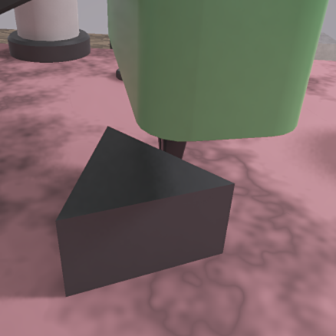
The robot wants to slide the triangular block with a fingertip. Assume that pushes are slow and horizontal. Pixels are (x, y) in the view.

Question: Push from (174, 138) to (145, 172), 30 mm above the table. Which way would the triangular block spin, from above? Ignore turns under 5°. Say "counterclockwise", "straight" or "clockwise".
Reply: straight
